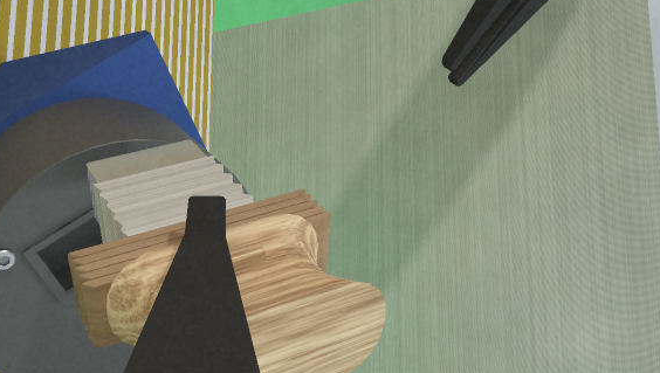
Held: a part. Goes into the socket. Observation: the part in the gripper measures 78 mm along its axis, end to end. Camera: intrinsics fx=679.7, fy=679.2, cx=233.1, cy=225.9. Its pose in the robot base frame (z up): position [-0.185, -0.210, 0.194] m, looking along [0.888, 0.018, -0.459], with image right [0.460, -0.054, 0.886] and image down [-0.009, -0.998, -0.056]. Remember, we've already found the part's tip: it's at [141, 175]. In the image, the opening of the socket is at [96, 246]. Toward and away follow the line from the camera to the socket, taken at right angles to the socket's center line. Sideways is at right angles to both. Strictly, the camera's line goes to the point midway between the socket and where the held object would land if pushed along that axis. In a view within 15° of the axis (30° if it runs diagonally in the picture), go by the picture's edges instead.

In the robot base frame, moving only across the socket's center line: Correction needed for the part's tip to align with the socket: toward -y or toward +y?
-y
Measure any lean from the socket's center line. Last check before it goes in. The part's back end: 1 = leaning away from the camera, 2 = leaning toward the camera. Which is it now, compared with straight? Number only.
1
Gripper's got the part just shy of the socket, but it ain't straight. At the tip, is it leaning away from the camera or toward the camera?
Toward
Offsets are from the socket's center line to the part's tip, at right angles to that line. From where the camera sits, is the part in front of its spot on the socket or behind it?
in front
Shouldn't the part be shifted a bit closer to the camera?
No
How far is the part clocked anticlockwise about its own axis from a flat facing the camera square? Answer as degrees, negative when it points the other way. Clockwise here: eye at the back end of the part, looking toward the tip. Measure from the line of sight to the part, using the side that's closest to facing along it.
-26
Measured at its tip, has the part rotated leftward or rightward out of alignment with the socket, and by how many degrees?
Rightward, 2°
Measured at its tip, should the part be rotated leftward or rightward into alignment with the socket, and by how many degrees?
Leftward, 2°
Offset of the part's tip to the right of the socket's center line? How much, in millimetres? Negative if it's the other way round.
+22.1
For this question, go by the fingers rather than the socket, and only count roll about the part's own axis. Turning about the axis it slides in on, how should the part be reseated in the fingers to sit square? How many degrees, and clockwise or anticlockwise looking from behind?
2 degrees clockwise
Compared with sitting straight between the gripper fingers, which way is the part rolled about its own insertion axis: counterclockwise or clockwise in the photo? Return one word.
counterclockwise
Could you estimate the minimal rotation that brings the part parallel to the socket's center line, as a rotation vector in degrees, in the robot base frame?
[-3, 0, -2]
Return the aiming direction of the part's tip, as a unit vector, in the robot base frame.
[0.48, 0.53, -0.70]
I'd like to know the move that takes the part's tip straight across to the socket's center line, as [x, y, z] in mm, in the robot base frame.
[0.7, -23.0, -14.6]
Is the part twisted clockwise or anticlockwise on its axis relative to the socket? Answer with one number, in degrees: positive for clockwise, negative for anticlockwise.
+20
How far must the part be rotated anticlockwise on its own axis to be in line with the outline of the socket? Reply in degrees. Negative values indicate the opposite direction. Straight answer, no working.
+20
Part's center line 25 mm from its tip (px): [174, 220]
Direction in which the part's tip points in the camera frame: [-0.43, -0.50, 0.75]
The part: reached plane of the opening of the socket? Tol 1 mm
No
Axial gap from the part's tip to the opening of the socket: 8.7 mm
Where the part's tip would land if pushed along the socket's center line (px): [131, 164]
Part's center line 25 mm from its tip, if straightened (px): [174, 214]
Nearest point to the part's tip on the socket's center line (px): [105, 260]
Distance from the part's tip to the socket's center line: 27.3 mm
